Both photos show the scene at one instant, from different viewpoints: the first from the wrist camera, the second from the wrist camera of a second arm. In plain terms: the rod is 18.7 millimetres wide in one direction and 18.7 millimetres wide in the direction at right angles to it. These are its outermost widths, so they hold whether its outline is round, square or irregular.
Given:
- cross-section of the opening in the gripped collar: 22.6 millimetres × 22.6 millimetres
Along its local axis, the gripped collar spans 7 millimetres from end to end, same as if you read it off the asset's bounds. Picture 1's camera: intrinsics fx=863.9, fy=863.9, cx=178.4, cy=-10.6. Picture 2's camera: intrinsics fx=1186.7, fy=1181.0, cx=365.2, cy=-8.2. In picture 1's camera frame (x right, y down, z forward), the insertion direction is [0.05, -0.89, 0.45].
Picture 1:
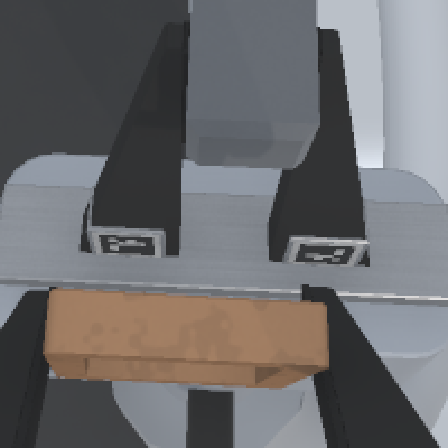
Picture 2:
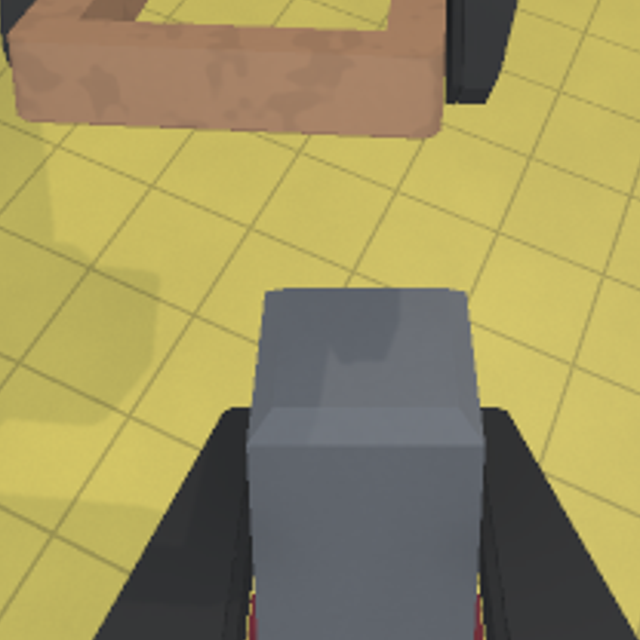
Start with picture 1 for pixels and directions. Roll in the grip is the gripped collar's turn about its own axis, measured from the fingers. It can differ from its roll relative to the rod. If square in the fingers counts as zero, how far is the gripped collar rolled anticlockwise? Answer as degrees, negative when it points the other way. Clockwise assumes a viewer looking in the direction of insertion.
-4
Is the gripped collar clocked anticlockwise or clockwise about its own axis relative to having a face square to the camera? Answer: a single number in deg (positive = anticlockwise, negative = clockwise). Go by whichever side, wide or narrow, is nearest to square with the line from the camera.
-4
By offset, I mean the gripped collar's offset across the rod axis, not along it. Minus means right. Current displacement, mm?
8.7 mm
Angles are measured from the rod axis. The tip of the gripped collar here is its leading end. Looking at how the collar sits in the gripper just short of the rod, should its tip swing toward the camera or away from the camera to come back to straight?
Its tip should swing 2° toward the camera.
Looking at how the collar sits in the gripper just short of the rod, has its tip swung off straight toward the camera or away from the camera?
Its tip has swung 2° away from the camera.
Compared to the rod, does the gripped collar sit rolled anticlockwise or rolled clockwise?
Clockwise
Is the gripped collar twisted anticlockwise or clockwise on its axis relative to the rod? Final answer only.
Clockwise
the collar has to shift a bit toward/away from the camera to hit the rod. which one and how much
away, 9.7 mm
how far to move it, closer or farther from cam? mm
farther, 9.7 mm
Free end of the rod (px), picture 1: (248, 153)
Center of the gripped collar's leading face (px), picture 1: (179, 316)
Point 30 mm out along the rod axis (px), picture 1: (245, 375)
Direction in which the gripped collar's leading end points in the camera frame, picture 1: [0.04, -0.87, 0.48]
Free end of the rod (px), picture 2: (365, 344)
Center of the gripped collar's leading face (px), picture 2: (257, 42)
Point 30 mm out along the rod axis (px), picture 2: (365, 28)
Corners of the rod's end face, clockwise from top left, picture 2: (283, 288), (447, 288), (459, 407), (272, 407)
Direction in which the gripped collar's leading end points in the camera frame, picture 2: [-0.01, 0.92, 0.38]
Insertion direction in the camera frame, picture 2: [0.00, 0.91, 0.41]
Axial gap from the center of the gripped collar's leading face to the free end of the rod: 24.1 mm
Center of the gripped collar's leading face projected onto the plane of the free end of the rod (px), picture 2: (267, 274)
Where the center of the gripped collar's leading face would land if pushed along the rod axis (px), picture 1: (187, 131)
